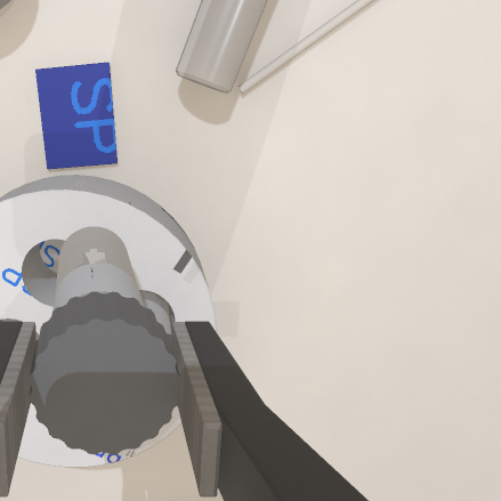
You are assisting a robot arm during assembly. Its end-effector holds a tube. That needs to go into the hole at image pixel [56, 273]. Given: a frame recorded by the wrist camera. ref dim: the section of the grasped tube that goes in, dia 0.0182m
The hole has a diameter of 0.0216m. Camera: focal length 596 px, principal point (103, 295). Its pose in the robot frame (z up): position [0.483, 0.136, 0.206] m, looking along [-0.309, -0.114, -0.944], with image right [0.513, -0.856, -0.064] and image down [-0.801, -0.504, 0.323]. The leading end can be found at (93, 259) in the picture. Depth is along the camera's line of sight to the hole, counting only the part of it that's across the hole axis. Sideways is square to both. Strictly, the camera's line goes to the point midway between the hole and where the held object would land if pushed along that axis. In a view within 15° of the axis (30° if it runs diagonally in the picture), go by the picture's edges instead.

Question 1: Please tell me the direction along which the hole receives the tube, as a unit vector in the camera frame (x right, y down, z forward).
[0.06, -0.32, 0.94]
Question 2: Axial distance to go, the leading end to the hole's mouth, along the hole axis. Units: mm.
20.8 mm
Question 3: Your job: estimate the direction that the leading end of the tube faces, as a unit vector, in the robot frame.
[-0.05, 0.09, -0.99]
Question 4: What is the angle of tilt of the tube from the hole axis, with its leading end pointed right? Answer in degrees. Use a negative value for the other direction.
-5.5
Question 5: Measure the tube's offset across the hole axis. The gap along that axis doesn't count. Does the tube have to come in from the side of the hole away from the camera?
No
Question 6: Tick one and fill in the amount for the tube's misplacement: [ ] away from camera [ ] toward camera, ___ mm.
Toward camera, 14.6 mm
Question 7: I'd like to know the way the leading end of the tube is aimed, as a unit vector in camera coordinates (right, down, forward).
[-0.04, -0.32, 0.95]
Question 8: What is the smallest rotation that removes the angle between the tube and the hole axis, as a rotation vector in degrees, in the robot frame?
[-5, -3, 0]
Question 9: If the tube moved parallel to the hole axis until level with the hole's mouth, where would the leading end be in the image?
(99, 240)
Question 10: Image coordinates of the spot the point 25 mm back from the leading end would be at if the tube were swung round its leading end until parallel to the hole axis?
(84, 288)
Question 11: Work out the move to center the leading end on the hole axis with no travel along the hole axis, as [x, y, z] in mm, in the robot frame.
[-15.7, 5.8, 0.0]
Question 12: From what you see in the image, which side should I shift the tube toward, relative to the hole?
The left
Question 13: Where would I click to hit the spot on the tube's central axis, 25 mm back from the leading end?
(96, 288)
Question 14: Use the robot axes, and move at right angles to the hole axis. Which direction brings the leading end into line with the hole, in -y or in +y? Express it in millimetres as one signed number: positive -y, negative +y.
-5.8
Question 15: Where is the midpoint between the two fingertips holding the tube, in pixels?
(103, 348)
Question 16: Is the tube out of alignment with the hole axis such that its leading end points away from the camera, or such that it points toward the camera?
Away
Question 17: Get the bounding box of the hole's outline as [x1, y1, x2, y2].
[21, 239, 91, 306]
